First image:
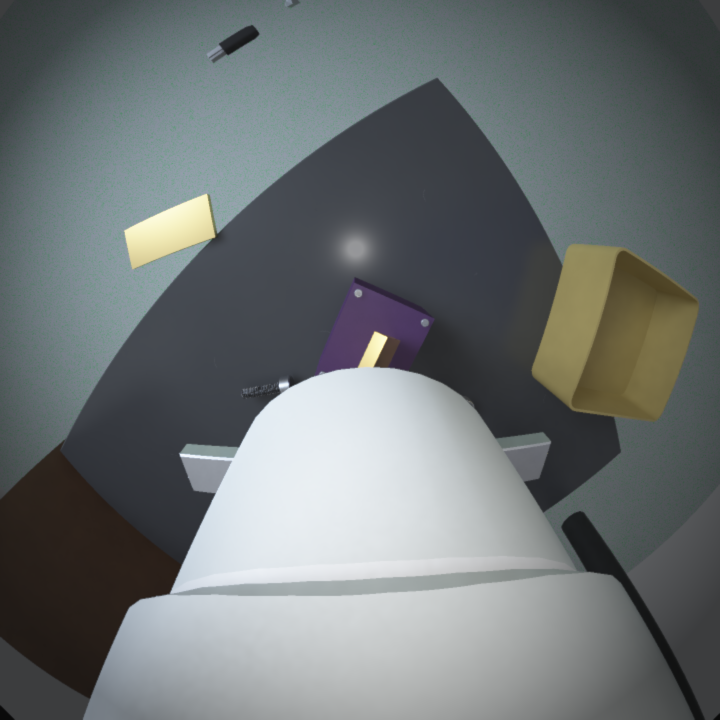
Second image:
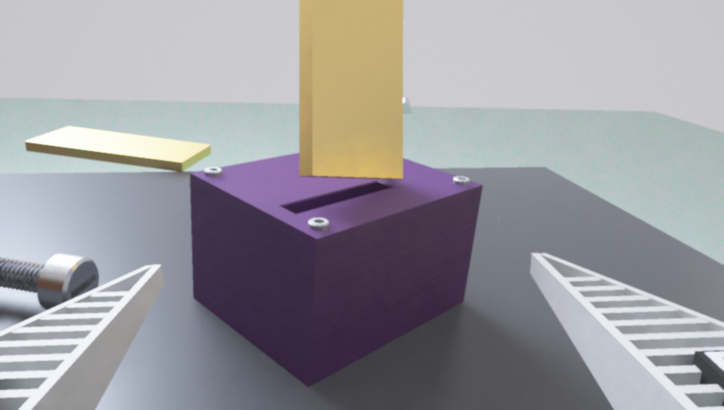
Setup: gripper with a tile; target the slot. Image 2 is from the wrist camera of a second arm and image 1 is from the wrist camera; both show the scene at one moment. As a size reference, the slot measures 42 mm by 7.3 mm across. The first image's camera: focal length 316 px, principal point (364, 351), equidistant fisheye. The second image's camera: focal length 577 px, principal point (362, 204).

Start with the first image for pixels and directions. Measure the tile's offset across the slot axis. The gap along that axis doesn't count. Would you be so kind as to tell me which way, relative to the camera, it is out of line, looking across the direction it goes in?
Toward the camera
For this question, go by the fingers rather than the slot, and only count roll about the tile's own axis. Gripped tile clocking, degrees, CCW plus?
-27°
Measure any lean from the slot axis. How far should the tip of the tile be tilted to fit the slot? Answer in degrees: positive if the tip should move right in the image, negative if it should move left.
-7°
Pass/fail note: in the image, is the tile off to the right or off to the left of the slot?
Off to the right
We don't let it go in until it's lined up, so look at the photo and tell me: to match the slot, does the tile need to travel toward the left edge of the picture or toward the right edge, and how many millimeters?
Toward the left edge, 4 mm
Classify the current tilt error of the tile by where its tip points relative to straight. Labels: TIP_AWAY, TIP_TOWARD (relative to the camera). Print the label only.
TIP_AWAY
